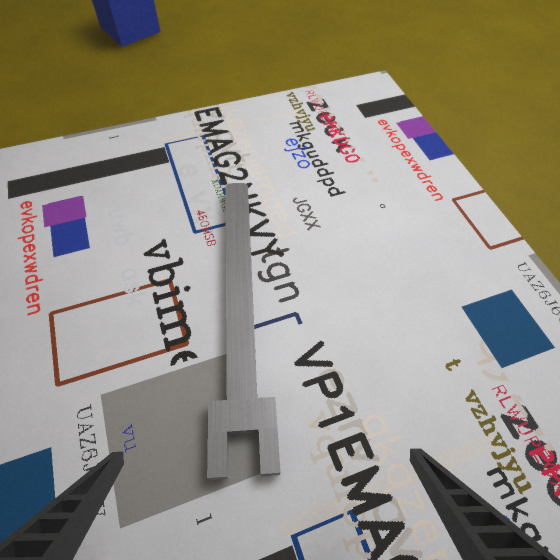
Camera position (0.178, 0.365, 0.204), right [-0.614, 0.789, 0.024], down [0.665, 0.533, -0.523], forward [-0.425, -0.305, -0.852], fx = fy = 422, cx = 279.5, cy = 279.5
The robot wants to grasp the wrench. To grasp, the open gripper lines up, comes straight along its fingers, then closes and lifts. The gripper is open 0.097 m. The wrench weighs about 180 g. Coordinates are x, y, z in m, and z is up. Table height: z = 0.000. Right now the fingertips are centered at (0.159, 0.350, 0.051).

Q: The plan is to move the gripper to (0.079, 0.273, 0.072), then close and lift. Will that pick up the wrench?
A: No

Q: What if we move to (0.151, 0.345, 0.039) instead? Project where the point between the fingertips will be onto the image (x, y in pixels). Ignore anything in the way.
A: (271, 435)
